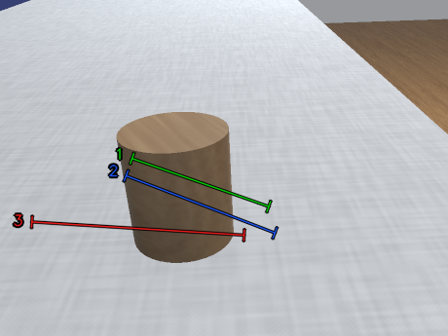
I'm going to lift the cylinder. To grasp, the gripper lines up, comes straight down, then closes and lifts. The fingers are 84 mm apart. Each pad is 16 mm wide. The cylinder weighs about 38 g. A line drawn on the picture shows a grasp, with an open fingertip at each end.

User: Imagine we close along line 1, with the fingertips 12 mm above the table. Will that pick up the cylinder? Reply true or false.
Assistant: false
